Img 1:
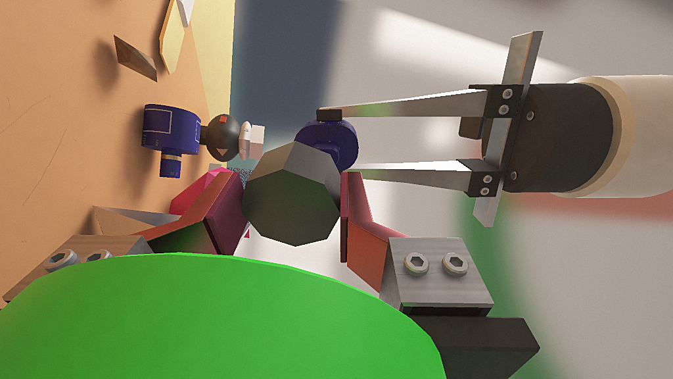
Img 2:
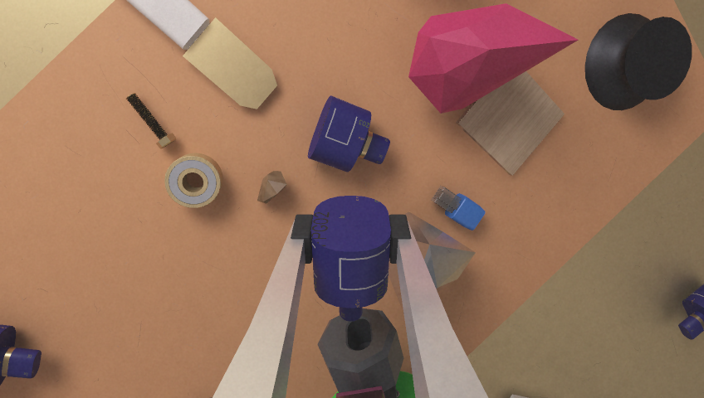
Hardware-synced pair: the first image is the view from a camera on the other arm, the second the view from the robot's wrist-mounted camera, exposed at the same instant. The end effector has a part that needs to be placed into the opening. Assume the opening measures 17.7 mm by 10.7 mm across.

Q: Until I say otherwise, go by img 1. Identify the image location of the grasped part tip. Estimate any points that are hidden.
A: (323, 157)
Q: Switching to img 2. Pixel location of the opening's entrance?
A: (358, 332)
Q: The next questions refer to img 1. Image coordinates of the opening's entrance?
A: (301, 180)
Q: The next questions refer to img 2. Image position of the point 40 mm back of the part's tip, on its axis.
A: (351, 224)
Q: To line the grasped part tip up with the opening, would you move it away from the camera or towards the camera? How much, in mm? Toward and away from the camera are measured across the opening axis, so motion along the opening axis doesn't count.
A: away, 7 mm
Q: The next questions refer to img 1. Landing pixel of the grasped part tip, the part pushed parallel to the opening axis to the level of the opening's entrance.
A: (317, 184)
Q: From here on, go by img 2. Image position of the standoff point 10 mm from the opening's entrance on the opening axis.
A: (353, 317)
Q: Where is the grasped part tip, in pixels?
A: (350, 307)
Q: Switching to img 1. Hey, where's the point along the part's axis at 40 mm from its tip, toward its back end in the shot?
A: (328, 140)
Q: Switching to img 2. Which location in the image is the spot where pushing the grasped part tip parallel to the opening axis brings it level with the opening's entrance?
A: (363, 344)
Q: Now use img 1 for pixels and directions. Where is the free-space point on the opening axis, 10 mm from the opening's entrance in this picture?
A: (305, 168)
